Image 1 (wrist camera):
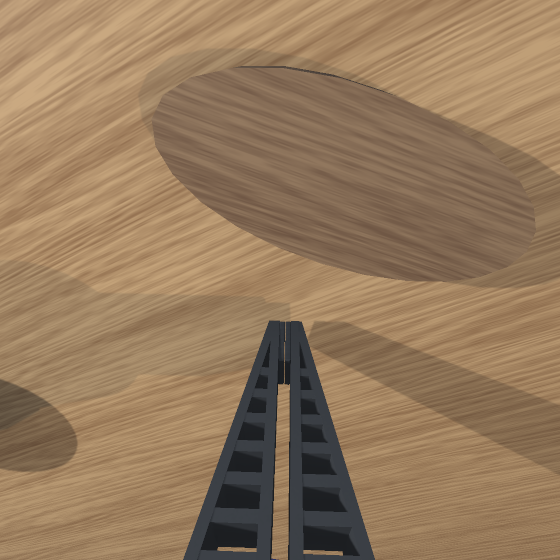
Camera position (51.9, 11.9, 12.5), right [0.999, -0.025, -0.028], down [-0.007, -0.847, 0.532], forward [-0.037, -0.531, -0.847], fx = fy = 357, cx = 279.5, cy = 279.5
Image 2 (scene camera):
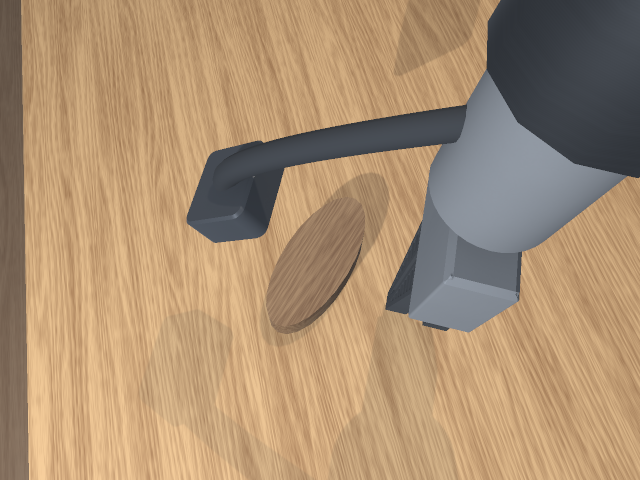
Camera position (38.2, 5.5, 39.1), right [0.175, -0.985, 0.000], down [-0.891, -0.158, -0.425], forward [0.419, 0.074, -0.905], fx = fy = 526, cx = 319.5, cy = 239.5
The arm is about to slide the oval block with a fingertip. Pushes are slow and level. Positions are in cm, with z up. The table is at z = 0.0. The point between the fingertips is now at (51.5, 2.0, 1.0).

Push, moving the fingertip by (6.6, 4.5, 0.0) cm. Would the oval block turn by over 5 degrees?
Yes

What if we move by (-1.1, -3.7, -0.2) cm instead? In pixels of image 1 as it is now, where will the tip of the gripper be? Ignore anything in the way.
(263, 389)

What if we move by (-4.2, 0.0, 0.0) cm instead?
(186, 333)
